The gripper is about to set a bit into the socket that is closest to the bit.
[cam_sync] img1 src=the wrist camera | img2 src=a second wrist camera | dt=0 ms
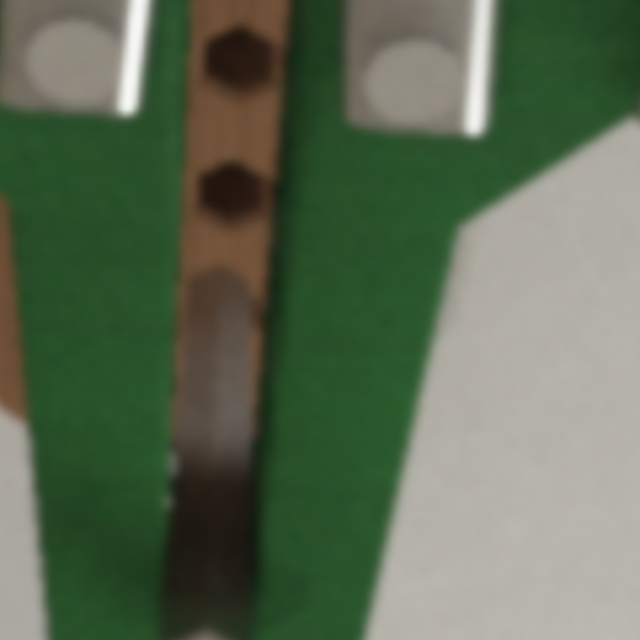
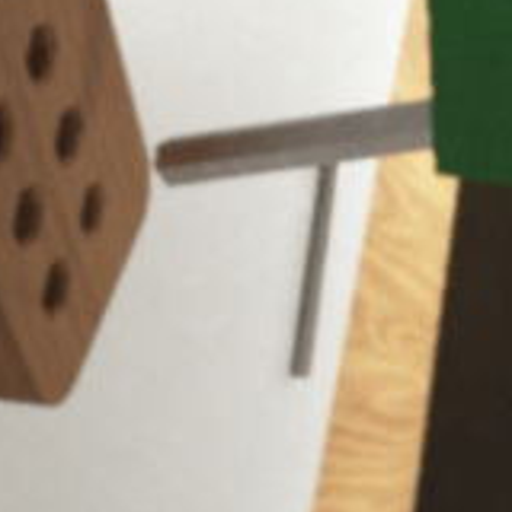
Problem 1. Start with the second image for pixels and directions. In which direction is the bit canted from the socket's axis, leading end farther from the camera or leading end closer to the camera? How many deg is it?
farther, 16°
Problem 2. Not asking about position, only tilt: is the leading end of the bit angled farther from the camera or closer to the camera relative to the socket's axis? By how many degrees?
farther, 16°
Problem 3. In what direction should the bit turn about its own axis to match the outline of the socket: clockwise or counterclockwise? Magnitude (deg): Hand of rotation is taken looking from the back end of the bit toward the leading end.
0°
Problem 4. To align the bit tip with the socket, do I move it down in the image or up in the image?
up
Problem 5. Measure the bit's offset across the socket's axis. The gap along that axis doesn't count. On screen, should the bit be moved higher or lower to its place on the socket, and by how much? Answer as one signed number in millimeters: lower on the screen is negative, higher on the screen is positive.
+1.8 mm
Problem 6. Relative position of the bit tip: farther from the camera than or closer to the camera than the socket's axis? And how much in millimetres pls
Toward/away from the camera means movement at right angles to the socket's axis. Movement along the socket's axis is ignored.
farther, 1.2 mm
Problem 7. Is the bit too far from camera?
Yes
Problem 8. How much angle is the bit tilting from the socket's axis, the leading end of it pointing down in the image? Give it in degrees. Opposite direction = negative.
13
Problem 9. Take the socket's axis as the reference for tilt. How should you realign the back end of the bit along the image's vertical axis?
Tilt it down
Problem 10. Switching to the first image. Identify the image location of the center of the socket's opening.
(229, 195)
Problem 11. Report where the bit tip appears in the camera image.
(218, 296)
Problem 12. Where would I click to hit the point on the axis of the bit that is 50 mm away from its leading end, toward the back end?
(208, 542)
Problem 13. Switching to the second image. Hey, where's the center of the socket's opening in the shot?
(69, 136)
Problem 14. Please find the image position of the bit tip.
(166, 162)
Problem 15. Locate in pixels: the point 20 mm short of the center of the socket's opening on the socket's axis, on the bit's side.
(234, 155)
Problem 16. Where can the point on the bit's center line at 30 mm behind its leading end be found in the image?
(393, 129)
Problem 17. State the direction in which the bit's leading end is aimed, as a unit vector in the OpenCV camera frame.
[-0.95, 0.13, 0.29]
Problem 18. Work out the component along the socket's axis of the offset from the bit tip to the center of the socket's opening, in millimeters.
11.6 mm
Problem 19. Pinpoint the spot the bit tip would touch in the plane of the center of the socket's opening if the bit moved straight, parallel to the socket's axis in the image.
(71, 151)
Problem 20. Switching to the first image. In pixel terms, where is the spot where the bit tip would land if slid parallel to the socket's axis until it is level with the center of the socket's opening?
(221, 213)
